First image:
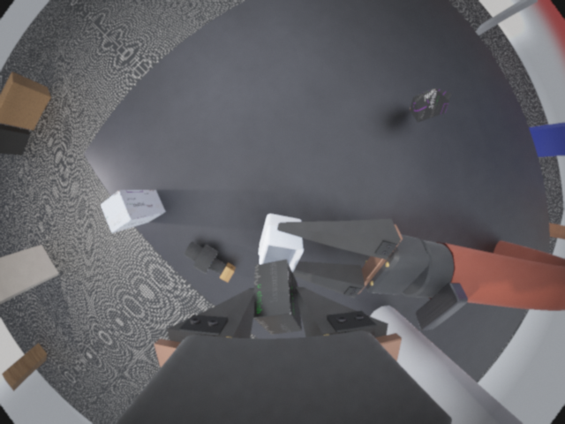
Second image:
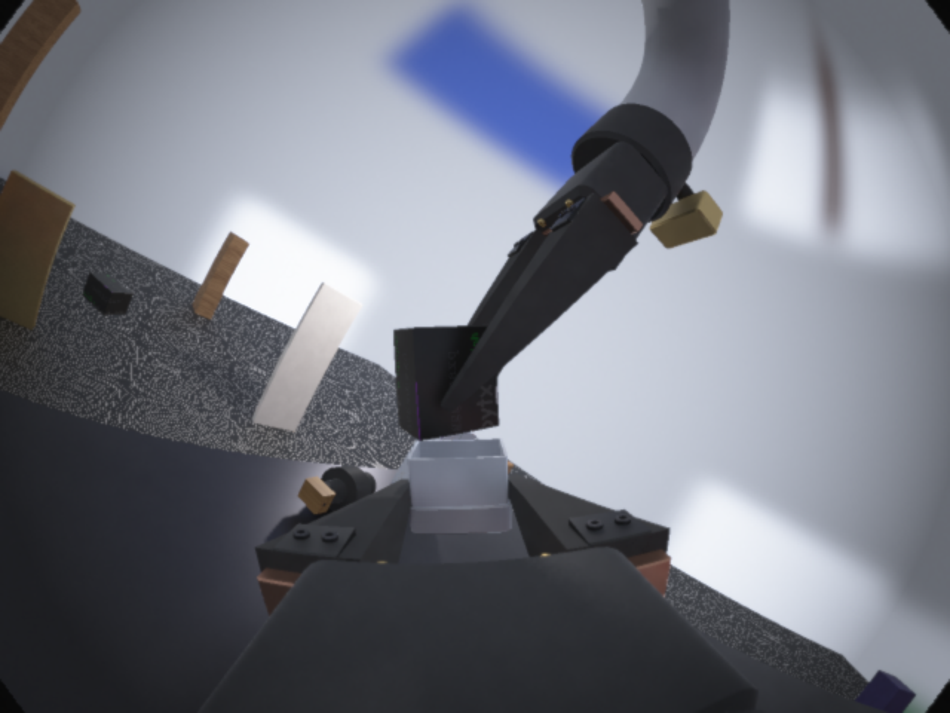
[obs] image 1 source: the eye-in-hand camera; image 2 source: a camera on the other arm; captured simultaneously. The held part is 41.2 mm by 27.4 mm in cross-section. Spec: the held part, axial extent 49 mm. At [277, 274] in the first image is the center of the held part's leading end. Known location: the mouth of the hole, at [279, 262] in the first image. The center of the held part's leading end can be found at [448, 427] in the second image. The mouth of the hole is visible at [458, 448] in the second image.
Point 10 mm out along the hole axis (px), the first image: [279, 271]
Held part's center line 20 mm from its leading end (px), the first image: [278, 294]
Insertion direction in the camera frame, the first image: [-0.01, -0.62, 0.78]
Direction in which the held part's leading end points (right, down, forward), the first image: [-0.04, -0.63, 0.78]
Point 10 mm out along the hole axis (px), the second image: [457, 428]
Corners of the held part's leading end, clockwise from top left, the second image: [400, 427], [470, 416], [498, 426], [419, 441]
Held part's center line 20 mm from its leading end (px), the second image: [446, 387]
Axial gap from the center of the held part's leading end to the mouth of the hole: 1.07 cm
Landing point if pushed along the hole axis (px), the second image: [449, 448]
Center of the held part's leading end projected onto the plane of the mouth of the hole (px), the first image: [277, 265]
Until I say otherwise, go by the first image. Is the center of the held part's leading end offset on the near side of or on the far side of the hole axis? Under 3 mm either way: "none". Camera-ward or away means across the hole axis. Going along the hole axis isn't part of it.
Far side
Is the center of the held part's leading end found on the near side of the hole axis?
No
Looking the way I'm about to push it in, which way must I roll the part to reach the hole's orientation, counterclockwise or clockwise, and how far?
Clockwise, 30°.
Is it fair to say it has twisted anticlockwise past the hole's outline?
Yes
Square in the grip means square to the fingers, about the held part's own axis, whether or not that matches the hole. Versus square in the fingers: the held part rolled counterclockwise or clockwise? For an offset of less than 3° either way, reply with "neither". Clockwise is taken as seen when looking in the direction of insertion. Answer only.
Counterclockwise
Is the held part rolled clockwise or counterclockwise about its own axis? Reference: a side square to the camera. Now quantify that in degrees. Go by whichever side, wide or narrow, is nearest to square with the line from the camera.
16° counterclockwise
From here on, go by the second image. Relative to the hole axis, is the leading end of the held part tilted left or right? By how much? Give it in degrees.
0°
